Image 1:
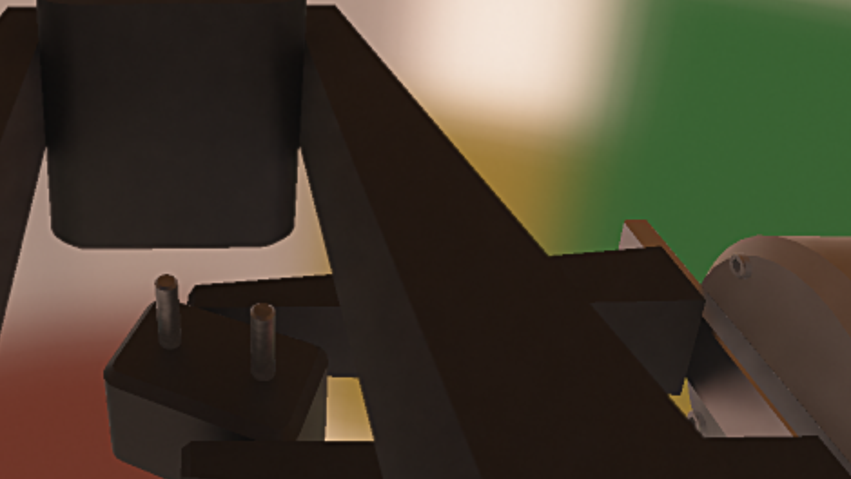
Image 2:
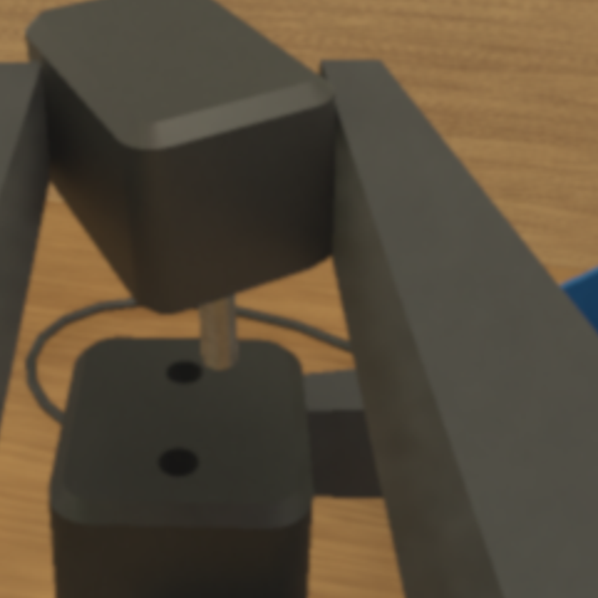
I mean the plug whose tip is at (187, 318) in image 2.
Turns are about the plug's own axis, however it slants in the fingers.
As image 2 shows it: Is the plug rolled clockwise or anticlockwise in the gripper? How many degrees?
24 deg anticlockwise

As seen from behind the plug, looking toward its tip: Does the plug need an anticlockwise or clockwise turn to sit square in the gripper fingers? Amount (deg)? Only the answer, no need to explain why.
24 deg clockwise

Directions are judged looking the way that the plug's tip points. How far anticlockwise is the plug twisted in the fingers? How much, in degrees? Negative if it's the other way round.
24

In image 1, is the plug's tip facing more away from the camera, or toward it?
toward
